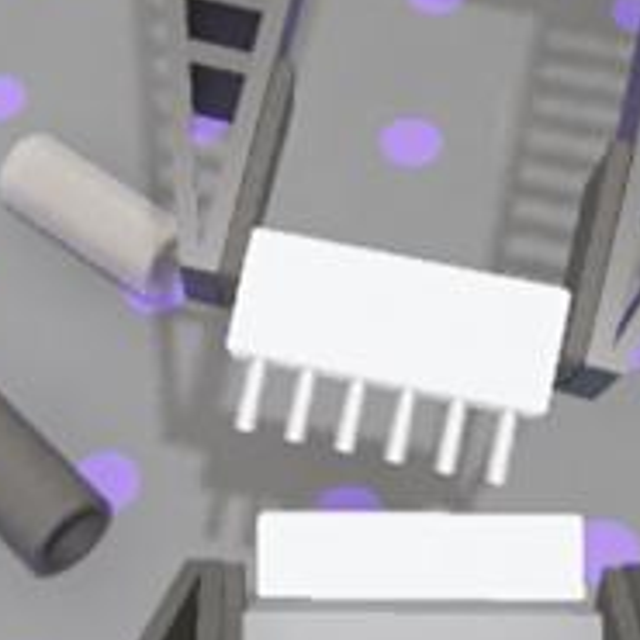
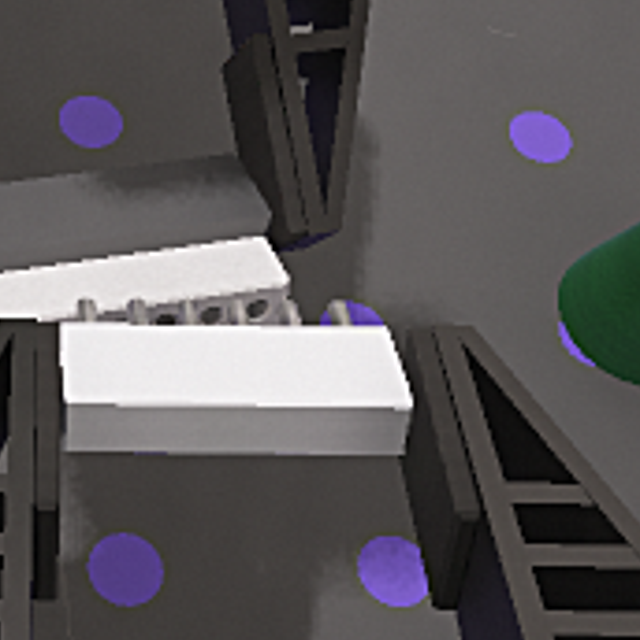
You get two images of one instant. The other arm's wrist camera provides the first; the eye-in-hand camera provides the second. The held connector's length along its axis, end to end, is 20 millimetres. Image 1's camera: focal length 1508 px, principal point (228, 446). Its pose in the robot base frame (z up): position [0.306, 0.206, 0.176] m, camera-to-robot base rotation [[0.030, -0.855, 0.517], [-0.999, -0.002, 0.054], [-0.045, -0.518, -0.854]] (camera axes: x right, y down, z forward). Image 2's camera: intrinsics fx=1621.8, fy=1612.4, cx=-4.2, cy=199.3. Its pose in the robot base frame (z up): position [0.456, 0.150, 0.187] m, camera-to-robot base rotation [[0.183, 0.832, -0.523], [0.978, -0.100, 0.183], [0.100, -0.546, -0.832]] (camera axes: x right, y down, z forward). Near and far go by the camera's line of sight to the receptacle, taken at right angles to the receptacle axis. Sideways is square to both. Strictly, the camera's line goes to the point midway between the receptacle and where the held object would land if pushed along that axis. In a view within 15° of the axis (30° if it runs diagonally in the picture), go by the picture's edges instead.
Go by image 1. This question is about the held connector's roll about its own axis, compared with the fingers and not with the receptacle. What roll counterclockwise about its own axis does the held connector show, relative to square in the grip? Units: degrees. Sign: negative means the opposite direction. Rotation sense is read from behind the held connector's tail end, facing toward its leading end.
-1
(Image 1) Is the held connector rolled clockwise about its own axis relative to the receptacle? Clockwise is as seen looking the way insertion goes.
Yes
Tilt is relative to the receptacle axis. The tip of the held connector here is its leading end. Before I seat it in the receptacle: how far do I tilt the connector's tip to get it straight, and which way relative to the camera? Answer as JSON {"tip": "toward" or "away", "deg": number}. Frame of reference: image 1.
{"tip": "toward", "deg": 3}
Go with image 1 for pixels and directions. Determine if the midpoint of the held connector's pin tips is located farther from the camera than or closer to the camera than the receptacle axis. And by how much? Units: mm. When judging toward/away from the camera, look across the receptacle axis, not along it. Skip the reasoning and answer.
7 mm closer
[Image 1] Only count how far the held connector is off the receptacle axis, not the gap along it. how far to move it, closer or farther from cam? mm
farther, 7 mm
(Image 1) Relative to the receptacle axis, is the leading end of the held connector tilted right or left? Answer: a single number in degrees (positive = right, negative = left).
-12
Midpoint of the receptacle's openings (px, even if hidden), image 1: (416, 517)
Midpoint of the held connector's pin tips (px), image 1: (368, 456)
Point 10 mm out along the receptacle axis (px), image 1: (415, 421)
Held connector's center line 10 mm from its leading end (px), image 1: (389, 358)
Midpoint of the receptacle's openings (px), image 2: (142, 328)
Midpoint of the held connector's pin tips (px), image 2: (211, 306)
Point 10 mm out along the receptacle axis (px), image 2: (170, 389)
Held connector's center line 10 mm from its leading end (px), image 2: (223, 366)
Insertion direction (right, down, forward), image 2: [-0.21, -0.56, 0.80]
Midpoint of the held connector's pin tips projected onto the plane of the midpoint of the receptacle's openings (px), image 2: (195, 274)
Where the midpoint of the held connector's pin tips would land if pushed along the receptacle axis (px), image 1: (368, 510)
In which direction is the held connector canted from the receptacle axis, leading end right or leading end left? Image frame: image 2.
Right
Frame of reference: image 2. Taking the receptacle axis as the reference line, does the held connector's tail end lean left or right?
Left
